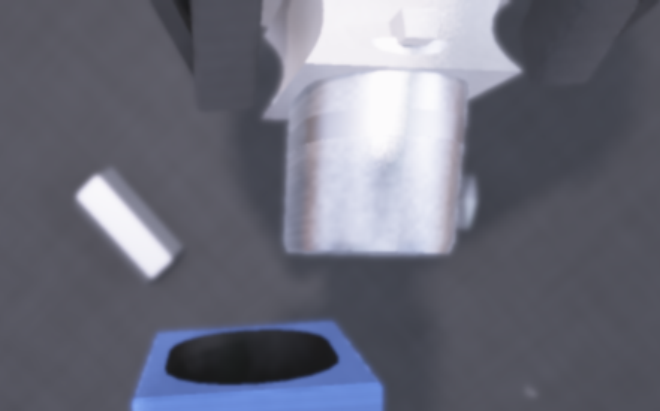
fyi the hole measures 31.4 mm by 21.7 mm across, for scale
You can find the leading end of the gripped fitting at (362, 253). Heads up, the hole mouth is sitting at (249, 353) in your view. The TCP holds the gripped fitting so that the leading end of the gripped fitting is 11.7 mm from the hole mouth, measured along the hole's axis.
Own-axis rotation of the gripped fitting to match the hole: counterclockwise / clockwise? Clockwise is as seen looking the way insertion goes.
clockwise
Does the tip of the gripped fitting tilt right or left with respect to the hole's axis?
left
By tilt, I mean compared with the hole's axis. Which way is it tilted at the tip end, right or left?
left
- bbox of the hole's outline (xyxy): [164, 329, 339, 385]
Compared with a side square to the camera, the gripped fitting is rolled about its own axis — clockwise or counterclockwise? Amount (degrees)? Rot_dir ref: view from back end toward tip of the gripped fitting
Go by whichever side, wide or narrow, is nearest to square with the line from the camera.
15.2° counterclockwise
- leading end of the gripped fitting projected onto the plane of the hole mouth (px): (362, 345)
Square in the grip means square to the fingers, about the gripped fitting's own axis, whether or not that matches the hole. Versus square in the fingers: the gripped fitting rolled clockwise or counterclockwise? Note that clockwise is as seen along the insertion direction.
counterclockwise
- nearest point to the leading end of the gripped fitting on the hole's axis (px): (244, 261)
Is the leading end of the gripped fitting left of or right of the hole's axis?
right
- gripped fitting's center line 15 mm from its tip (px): (370, 124)
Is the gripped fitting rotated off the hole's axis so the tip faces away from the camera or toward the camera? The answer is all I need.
toward
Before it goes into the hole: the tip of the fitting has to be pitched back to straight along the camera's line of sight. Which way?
Away from the lens
